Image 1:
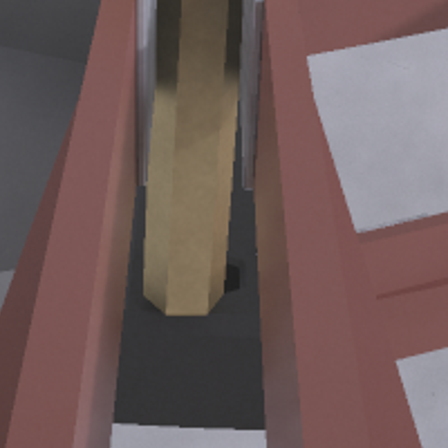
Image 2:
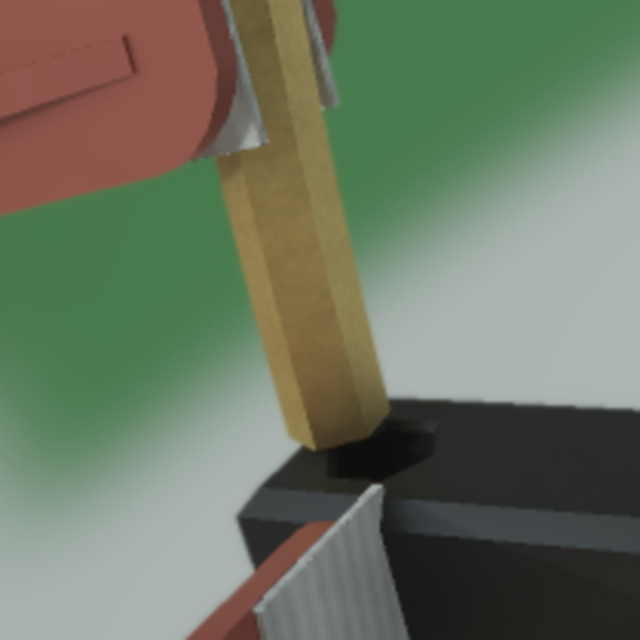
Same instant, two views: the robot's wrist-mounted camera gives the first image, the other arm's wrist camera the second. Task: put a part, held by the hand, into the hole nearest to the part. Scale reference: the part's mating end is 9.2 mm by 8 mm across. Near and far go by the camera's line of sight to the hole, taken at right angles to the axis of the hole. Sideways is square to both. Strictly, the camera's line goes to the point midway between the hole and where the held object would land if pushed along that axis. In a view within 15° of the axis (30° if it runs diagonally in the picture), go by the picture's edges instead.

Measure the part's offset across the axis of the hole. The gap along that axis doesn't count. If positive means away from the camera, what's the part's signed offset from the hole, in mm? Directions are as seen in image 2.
+5.6 mm

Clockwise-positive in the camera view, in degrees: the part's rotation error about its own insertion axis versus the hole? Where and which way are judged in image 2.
23.6°

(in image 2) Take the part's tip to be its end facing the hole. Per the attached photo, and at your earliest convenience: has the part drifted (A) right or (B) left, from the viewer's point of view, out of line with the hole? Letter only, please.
B
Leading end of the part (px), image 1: (183, 298)
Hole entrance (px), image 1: (204, 272)
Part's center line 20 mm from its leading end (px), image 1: (191, 145)
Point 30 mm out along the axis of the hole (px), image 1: (219, 41)
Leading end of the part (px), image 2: (341, 429)
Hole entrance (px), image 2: (383, 449)
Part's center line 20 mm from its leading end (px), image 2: (286, 212)
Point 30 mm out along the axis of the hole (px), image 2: (301, 103)
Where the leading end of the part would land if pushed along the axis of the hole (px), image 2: (341, 431)
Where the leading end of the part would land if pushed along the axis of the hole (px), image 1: (183, 299)

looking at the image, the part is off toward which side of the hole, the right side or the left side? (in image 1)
the left side

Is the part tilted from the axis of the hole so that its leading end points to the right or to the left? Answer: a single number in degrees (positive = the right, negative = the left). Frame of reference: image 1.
0.0
